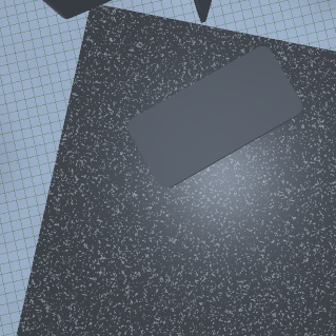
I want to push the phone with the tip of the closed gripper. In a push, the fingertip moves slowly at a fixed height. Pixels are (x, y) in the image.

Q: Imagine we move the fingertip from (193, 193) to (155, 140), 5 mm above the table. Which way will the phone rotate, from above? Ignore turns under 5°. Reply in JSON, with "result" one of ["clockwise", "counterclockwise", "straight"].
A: {"result": "clockwise"}

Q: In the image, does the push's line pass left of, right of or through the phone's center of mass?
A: Left of it

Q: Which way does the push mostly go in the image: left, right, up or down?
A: up
